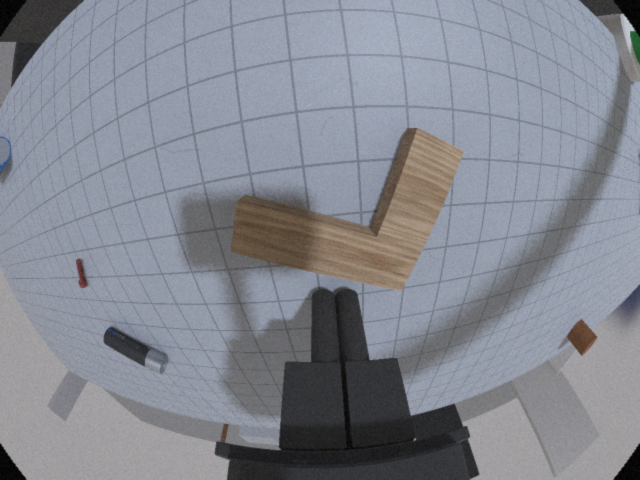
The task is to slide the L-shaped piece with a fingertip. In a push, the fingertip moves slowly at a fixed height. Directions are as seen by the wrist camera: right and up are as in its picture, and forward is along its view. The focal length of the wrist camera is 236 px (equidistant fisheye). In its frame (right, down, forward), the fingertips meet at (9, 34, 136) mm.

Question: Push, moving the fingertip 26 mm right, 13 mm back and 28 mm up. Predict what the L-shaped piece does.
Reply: It slides, and turns counterclockwise by about 20° (seen from above).

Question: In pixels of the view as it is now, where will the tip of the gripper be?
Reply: (385, 251)

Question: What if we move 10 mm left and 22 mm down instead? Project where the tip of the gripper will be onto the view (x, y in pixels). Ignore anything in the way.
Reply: (318, 331)
